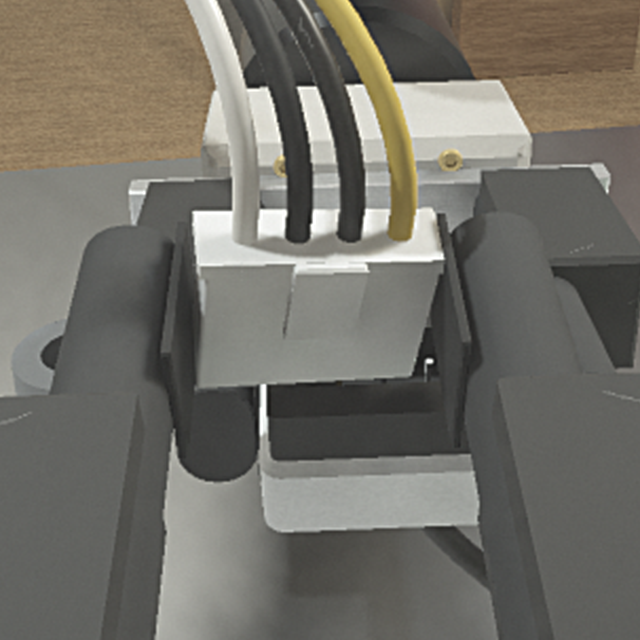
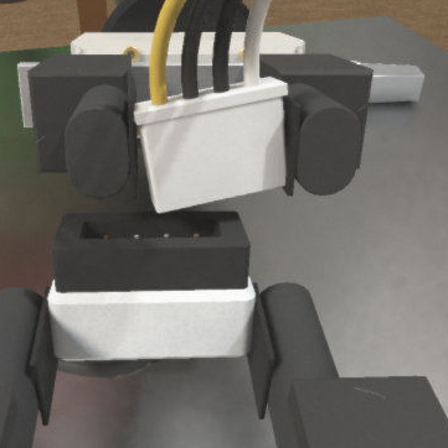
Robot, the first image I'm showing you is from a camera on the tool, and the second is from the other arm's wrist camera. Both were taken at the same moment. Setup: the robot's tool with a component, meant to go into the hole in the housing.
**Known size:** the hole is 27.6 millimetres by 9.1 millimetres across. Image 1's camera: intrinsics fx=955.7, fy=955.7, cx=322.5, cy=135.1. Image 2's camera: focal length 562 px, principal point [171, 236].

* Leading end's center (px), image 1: [301, 357]
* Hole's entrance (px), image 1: [407, 354]
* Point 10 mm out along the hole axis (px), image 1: [409, 302]
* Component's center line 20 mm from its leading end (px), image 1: [323, 236]
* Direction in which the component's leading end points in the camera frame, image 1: [-0.14, 0.81, 0.57]
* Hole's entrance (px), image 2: [151, 228]
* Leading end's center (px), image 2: [218, 192]
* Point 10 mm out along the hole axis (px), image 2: [150, 180]
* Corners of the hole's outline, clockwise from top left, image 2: [83, 221], [217, 219], [223, 236], [78, 239]
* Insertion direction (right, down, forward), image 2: [0.00, 0.91, 0.40]
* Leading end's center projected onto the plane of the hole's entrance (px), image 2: [217, 219]
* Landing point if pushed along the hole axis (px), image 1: [302, 386]
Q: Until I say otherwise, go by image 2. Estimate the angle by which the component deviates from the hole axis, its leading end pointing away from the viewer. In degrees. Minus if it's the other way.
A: 2
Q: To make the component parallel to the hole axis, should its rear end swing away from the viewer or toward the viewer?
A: Away
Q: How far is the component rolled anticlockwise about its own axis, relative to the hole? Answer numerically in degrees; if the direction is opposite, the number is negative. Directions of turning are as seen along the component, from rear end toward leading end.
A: 9
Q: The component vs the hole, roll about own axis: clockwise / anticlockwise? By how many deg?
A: Anticlockwise, 9°
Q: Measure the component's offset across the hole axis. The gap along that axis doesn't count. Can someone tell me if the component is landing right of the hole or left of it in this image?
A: It's landing right of it.
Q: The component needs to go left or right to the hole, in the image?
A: Left
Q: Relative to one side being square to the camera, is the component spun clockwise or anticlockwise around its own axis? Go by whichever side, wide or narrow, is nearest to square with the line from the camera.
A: Anticlockwise
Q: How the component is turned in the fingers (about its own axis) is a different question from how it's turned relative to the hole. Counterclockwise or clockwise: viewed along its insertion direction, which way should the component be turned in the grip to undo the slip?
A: It should be turned clockwise in the grip.
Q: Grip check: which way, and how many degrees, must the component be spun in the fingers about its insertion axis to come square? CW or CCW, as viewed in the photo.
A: CW 9°
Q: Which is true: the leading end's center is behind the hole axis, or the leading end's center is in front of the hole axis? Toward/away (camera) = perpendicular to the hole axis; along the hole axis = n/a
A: Behind
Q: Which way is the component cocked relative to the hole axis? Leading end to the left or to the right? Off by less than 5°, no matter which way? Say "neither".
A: Right
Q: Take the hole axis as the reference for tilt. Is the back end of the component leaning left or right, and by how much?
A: Left, 9°
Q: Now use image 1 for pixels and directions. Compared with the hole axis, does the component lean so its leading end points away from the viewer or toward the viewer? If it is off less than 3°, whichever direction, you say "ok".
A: ok
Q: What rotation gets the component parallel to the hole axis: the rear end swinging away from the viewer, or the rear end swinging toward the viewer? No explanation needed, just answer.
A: Toward
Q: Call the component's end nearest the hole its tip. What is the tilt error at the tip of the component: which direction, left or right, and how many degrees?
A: Left, 9°
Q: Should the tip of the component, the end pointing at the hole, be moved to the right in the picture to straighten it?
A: Yes
